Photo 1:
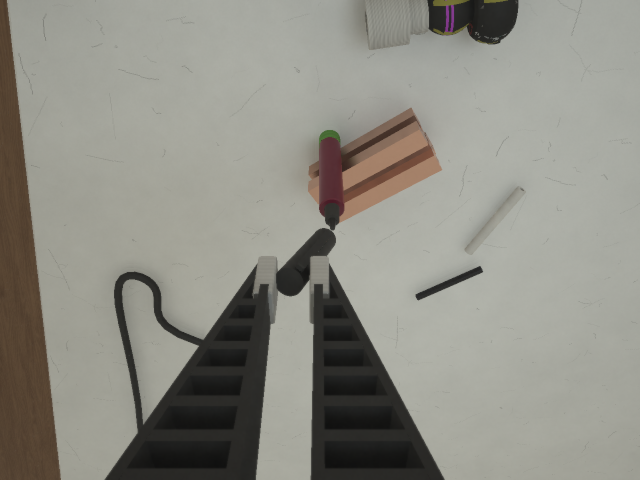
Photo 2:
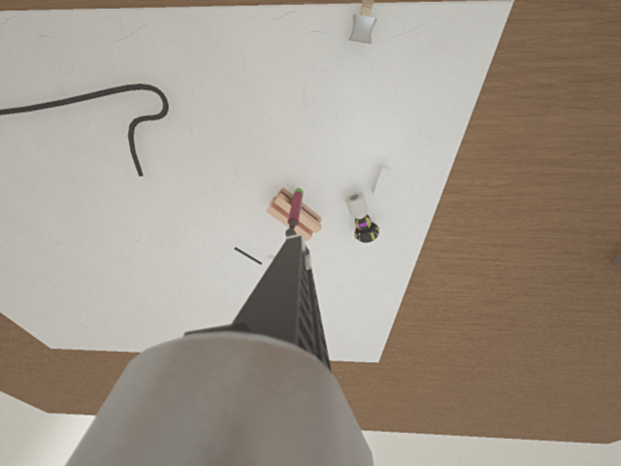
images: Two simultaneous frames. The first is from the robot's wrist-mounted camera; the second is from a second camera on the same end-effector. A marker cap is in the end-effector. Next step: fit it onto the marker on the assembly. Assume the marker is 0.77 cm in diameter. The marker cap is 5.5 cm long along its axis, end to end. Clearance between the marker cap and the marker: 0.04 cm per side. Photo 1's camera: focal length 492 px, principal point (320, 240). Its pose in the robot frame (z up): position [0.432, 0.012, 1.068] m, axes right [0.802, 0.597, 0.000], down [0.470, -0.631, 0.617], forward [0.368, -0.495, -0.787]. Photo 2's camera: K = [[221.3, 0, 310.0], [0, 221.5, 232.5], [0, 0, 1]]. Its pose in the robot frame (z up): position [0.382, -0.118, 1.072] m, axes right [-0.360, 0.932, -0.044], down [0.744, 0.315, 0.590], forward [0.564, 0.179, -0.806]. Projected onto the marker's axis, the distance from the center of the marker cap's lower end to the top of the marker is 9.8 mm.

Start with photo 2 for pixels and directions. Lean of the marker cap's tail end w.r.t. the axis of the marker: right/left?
Right
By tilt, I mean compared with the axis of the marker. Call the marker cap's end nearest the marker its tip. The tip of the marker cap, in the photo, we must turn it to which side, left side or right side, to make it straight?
right
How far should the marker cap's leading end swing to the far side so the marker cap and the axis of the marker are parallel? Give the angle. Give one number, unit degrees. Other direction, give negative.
-22.7
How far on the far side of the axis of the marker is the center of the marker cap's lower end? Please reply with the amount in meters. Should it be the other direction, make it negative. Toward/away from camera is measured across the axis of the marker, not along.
-0.004
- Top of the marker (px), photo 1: (332, 228)
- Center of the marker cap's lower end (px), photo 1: (324, 239)
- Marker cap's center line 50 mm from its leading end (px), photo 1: (292, 277)
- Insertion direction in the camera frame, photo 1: [0.00, -0.62, 0.79]
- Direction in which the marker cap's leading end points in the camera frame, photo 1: [0.24, -0.28, 0.93]
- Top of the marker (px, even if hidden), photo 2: (291, 230)
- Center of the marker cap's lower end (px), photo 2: (290, 233)
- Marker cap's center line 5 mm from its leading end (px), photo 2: (291, 234)
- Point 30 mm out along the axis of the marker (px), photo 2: (287, 249)
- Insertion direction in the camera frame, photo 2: [0.04, -0.59, 0.81]
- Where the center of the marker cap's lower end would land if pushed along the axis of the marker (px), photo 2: (291, 227)
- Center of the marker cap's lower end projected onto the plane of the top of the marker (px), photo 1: (324, 226)
